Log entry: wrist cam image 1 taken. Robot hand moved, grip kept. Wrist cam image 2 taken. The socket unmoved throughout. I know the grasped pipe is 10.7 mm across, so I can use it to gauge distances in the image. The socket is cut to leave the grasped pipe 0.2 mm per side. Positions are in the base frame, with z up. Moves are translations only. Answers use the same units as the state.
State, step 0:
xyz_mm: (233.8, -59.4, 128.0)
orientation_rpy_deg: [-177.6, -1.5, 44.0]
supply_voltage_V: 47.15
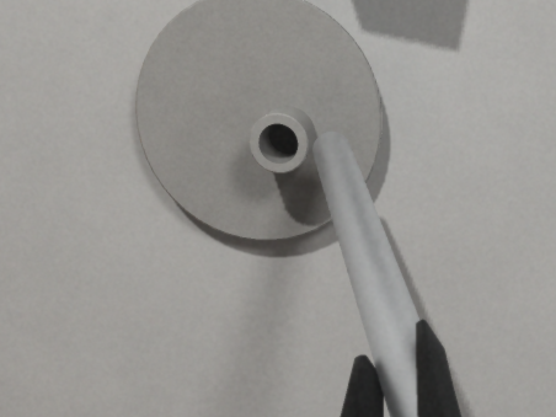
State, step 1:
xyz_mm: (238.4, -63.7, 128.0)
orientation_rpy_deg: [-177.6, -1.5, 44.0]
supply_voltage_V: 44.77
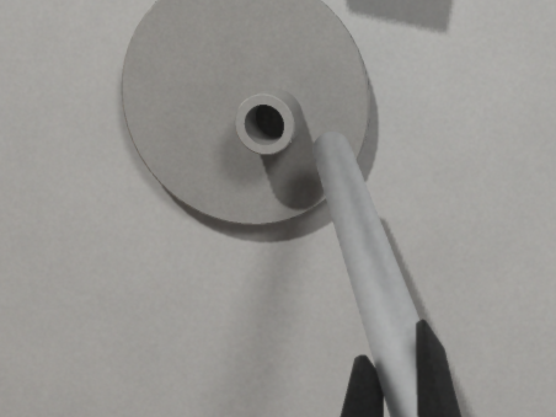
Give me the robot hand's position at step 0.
(233.8, -59.4, 128.0)
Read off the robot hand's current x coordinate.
238.4
